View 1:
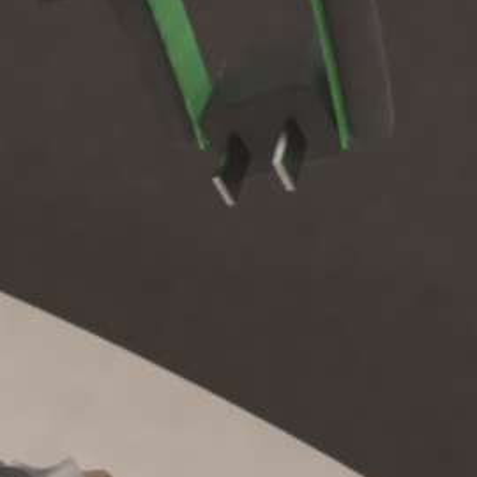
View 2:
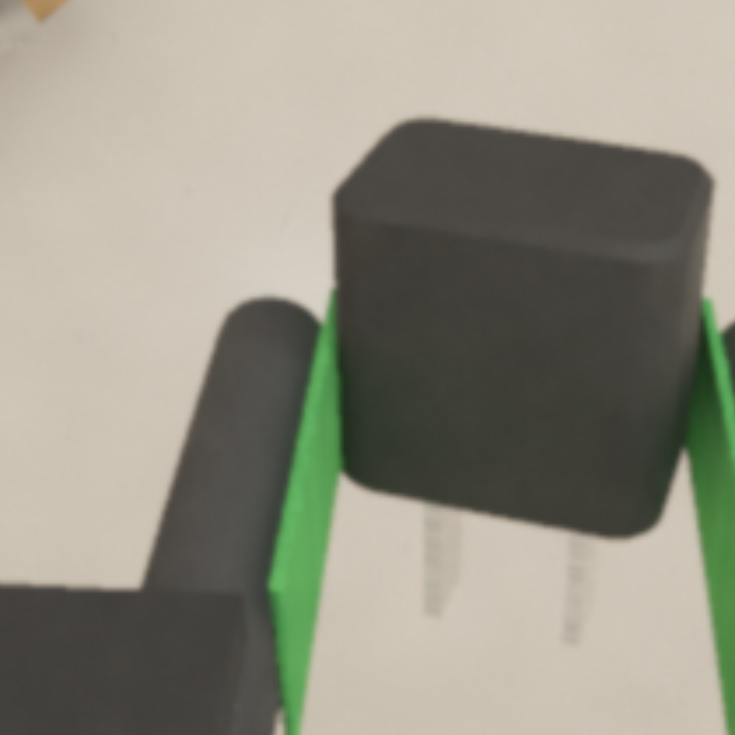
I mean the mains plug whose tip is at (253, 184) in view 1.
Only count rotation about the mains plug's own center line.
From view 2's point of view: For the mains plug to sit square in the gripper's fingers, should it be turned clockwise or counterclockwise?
counterclockwise
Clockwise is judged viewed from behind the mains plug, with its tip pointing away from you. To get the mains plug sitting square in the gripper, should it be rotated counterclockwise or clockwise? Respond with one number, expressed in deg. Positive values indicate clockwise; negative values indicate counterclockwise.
-15
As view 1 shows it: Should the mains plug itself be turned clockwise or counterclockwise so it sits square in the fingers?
clockwise
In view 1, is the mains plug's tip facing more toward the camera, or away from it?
toward
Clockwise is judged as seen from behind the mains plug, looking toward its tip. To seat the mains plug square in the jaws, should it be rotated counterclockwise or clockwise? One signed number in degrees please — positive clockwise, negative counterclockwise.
-15
